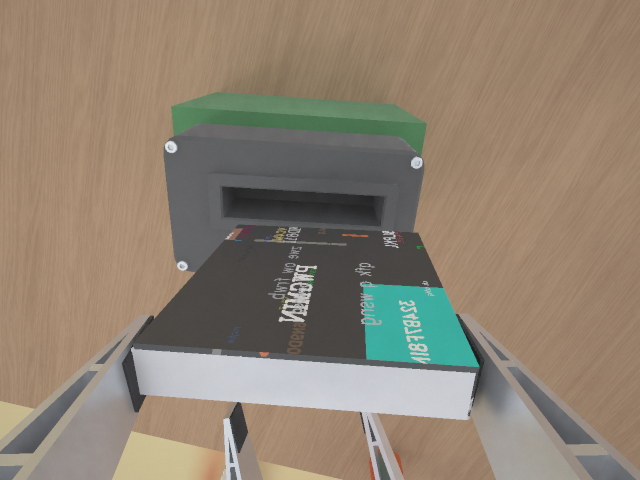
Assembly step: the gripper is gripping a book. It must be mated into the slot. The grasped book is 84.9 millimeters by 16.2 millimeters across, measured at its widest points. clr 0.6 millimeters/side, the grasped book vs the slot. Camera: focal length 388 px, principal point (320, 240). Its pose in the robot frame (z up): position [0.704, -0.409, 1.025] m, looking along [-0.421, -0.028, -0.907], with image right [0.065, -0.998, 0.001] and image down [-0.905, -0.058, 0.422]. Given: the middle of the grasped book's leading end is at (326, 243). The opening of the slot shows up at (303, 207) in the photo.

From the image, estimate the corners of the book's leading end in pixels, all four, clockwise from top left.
(239, 225), (416, 233), (413, 261), (241, 253)
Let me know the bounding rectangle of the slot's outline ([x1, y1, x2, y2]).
[221, 187, 385, 227]
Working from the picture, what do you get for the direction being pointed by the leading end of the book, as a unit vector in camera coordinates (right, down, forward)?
[0.08, -0.35, 0.93]
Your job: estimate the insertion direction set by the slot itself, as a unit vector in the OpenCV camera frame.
[0.00, -0.42, 0.91]
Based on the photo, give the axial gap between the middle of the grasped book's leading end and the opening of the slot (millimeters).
27.5 mm
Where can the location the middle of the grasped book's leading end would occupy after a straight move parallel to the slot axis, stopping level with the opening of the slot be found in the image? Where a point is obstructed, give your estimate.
(325, 222)
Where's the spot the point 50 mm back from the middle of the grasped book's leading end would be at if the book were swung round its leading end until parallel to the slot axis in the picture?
(328, 302)
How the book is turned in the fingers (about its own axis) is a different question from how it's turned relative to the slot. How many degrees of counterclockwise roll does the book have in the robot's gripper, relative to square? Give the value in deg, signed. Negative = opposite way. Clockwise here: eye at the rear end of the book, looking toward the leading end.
-0.3
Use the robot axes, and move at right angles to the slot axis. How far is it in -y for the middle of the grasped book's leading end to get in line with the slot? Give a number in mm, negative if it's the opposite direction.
-12.7
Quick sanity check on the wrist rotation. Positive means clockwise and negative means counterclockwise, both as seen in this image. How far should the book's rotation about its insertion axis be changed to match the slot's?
2.8°
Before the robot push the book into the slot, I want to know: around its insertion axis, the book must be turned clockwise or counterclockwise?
Clockwise
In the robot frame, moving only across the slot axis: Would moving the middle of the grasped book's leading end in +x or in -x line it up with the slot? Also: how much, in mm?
+x, 7.5 mm
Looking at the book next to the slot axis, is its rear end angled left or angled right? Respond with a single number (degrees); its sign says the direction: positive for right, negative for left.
-5.0
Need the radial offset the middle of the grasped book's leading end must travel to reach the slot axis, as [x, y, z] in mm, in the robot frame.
[7.5, 12.7, 0.0]
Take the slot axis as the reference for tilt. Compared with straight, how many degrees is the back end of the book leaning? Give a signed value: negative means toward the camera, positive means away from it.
-4.1°
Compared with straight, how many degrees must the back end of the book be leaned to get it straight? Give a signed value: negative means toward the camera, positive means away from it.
+4.1°
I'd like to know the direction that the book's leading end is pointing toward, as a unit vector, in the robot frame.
[-0.07, -0.09, -0.99]
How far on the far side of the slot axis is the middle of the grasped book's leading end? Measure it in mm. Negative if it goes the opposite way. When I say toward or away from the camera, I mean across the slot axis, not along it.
7.9
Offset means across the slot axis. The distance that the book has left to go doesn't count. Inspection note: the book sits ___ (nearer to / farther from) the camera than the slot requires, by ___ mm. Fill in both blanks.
Farther from, 7.9 mm
